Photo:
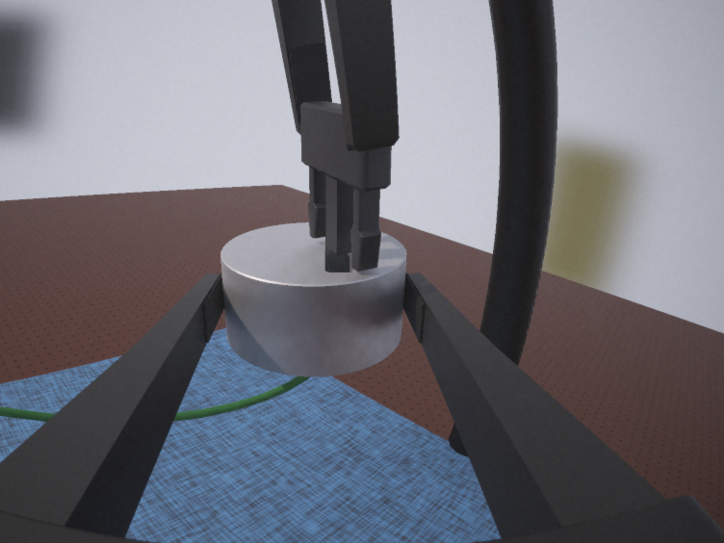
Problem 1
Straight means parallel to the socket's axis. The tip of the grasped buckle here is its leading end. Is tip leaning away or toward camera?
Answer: away

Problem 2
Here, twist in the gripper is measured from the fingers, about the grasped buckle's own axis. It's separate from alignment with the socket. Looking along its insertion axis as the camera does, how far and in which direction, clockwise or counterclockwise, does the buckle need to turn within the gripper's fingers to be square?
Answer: It needs to turn 8° clockwise in the fingers.

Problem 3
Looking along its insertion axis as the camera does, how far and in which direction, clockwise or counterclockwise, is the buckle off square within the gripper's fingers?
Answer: It's 8° counterclockwise off square in the fingers.

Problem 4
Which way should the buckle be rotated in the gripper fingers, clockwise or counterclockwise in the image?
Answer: Clockwise

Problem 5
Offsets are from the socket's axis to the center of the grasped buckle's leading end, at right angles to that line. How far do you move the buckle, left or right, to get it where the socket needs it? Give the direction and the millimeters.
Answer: 0.8 mm left

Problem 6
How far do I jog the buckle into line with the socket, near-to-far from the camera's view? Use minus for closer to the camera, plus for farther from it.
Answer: +5.2 mm

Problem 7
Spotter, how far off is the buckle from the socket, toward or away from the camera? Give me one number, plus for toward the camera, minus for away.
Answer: +5.2 mm

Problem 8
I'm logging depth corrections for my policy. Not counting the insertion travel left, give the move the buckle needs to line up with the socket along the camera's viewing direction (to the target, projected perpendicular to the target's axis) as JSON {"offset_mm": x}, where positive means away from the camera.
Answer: {"offset_mm": 5.2}

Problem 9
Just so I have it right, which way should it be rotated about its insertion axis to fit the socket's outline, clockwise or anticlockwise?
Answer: Clockwise
